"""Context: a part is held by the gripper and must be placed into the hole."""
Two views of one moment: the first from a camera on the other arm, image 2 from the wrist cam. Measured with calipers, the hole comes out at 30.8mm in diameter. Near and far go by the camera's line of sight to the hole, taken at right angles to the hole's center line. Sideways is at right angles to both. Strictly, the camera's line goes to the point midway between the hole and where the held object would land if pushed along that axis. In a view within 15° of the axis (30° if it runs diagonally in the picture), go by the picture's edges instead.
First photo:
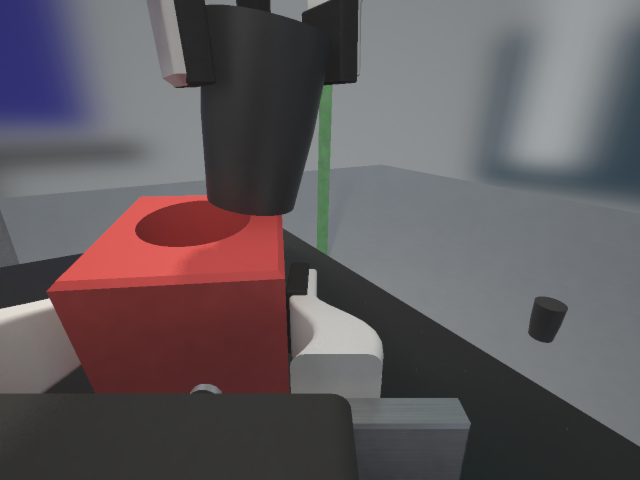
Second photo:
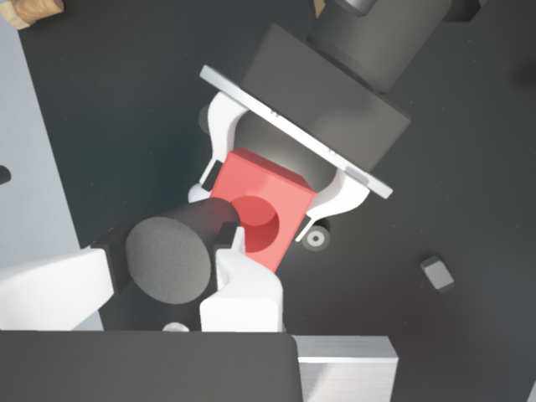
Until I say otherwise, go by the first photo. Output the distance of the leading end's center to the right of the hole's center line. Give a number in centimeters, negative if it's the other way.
1.64

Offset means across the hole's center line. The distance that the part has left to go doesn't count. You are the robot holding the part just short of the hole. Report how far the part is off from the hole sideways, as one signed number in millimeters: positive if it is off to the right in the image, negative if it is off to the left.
+16.4 mm

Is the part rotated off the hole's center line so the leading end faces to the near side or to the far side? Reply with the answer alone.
Near side

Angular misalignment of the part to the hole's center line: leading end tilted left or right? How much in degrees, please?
Left, 10 deg

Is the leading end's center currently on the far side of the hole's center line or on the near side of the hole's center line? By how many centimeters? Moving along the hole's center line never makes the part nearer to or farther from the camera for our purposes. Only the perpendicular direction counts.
Far side, 0.15 cm

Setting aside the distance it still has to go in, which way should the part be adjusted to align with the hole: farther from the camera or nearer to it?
Nearer
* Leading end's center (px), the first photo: (251, 201)
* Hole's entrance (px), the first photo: (195, 220)
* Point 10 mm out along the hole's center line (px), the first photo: (189, 186)
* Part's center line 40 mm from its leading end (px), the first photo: (266, 48)
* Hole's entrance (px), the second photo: (249, 224)
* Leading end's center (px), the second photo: (216, 221)
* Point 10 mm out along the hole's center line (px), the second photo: (248, 231)
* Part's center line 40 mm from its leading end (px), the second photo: (173, 256)
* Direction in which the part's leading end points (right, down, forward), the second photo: [0.20, -0.23, 0.95]
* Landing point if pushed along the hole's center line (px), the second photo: (217, 219)
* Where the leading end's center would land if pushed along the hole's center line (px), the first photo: (252, 212)

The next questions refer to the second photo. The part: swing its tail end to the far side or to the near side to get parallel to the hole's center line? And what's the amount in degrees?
Near side, 5 deg
